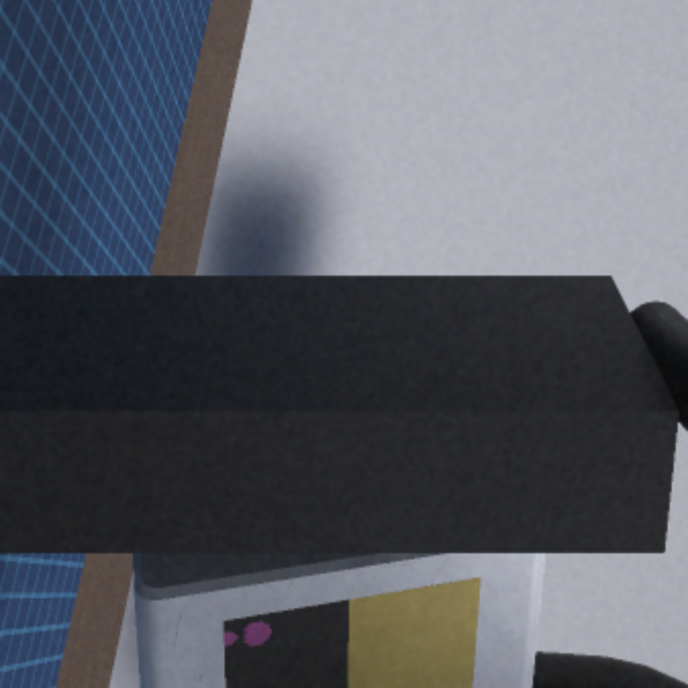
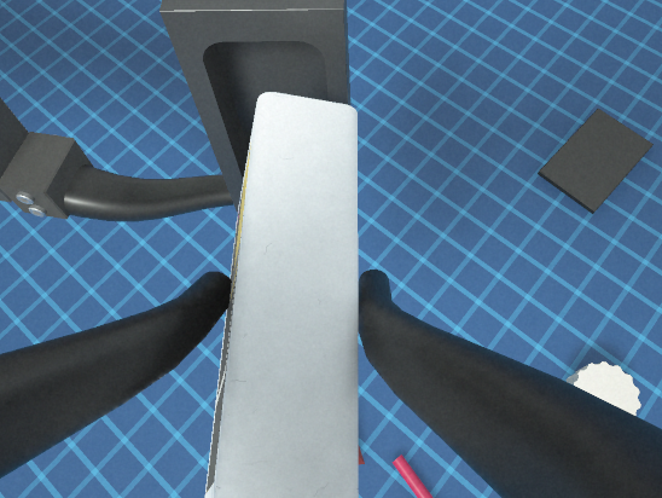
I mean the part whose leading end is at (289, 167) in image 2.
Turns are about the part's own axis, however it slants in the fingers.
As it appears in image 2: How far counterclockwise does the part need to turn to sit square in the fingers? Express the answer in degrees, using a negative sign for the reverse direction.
15.9

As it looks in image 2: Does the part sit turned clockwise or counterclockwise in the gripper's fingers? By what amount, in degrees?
15.9 degrees clockwise

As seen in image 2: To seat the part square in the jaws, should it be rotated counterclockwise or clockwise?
Counterclockwise

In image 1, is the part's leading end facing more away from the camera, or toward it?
Toward
